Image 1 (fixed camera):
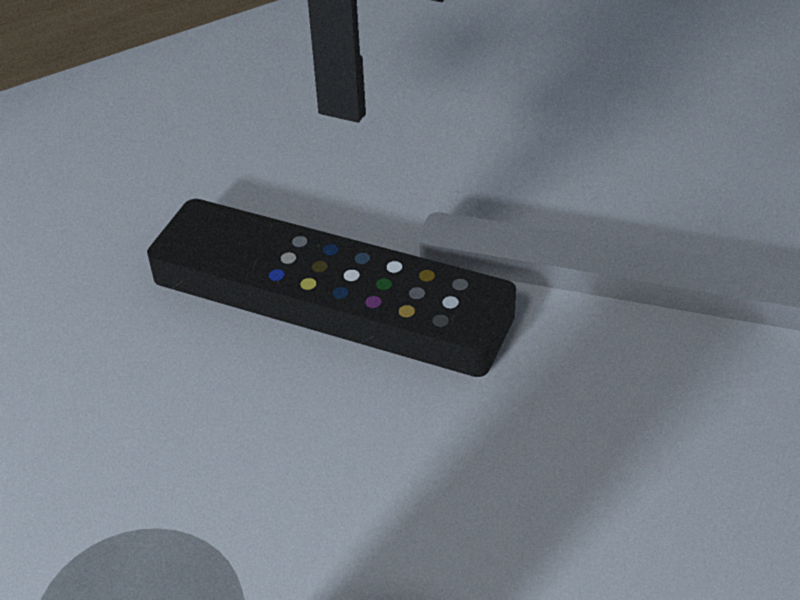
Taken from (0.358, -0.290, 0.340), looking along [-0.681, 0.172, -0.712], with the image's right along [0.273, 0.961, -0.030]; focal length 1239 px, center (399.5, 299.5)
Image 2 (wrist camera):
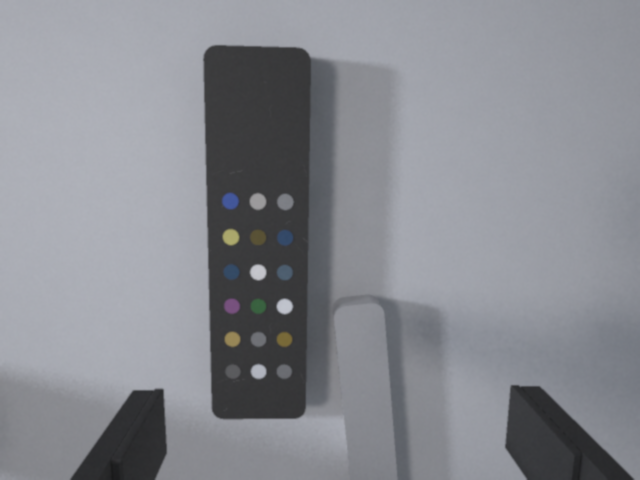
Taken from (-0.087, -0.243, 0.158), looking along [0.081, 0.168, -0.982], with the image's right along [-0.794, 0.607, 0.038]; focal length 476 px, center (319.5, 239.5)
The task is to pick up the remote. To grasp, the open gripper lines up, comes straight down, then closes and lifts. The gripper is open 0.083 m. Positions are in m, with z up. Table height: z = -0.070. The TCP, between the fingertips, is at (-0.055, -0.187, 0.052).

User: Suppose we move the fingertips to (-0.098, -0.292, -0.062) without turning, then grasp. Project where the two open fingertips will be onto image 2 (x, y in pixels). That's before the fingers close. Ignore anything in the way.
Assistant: (156, 42) and (348, 46)

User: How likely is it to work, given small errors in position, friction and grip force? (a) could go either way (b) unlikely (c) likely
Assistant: a

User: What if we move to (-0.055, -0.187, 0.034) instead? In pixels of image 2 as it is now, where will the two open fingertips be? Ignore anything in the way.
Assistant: (184, 383) and (479, 380)

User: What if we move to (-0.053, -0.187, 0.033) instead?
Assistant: (181, 385) and (474, 382)

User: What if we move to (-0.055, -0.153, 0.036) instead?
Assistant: (261, 475) and (547, 470)

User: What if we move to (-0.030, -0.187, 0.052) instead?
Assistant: (87, 478) and (425, 472)
